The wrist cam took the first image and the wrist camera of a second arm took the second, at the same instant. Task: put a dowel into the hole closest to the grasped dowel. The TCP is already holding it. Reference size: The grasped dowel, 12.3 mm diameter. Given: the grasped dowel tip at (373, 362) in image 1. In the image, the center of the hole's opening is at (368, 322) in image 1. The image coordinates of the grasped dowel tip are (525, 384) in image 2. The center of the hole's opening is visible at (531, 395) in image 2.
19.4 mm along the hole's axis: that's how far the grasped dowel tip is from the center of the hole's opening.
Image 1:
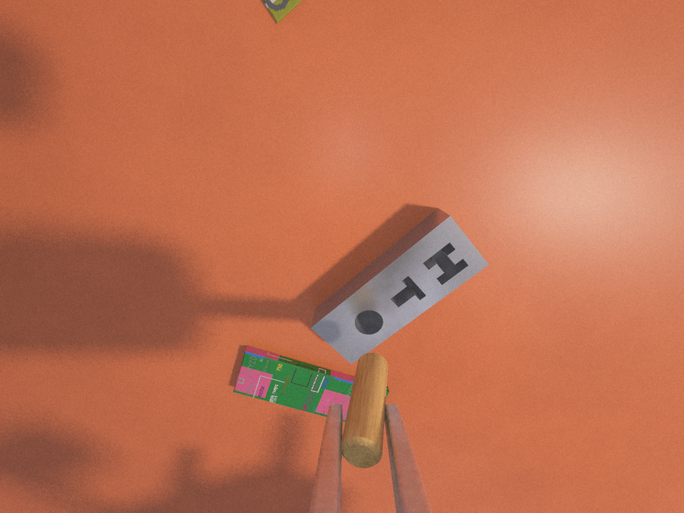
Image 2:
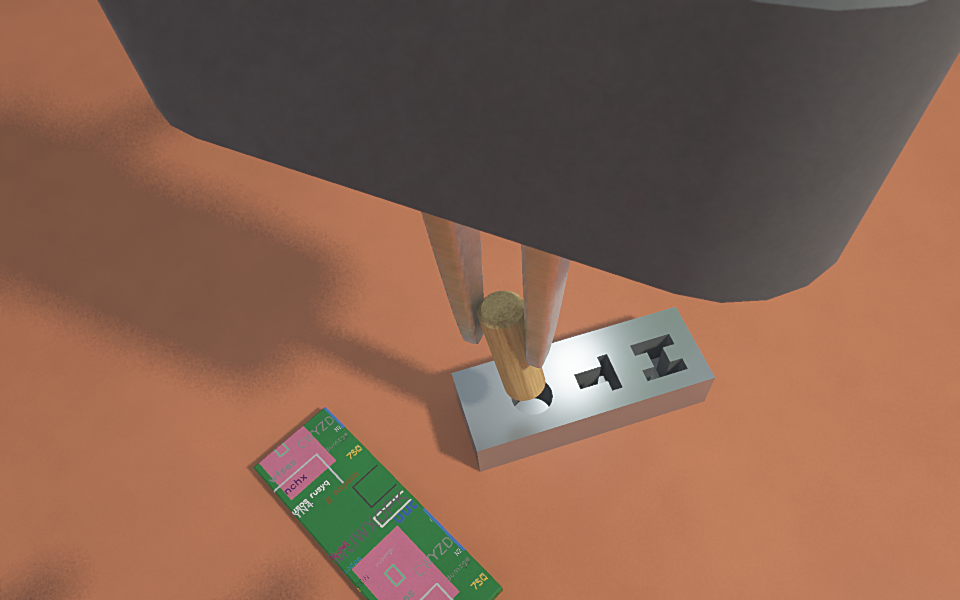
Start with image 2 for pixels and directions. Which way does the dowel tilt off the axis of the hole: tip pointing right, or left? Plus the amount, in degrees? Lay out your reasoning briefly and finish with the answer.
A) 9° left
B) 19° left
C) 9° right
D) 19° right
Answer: Tip at (525, 384)
30 mm back along its center line: (506, 326)
If it were straight, that would be at (524, 331)
The difference has a component of 18.8 px left
At about 3.83 px/mm, that's 18.8 / 3.83 = 4.9 mm
Its back end leans asin(4.9 / 30) = 9° that way, so its tip points right
Final answer: C

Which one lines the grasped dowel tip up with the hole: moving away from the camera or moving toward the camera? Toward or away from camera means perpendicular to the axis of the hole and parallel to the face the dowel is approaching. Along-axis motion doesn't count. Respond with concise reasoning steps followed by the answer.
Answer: Image 2: tip at (525, 384), hole at (531, 395)
Image 1: tip at (373, 362), hole at (368, 322)
Let g be the gap along the axis, d the offset away from image 2's camera, and s the offset to the right in image 2
s ≈ -2.0 mm
In image 2 it looks 3.1 mm out along the axis: 0.45 g + 0.89 d + 0.01 s = 3.1
In image 1 it looks 16.2 mm out along the axis: 0.55 g - 0.8 d - 0.23 s = 16.2
Solving: g = 19.4 mm, d = -6.3 mm
Final answer: Away

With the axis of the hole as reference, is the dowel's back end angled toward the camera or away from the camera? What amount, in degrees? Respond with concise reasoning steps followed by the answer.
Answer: Tip at (525, 384)
30 mm back along its center line: (506, 326)
If it were straight, that would be at (524, 331)
The difference has a component of 6.2 px away from the camera
At about 3.26 px/mm, that's 6.2 / 3.26 = 1.9 mm
Its back end leans asin(1.9 / 30) = 4° that way, so its tip points toward the camera
Final answer: Away, 4°
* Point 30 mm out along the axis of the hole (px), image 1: (374, 368)
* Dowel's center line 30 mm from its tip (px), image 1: (364, 428)
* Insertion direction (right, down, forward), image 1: [0.00, -0.35, 0.94]
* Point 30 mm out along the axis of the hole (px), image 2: (532, 348)
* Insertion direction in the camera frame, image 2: [0.06, 0.55, 0.83]
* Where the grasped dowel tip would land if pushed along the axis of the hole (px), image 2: (525, 413)
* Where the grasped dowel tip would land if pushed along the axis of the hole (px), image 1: (369, 334)
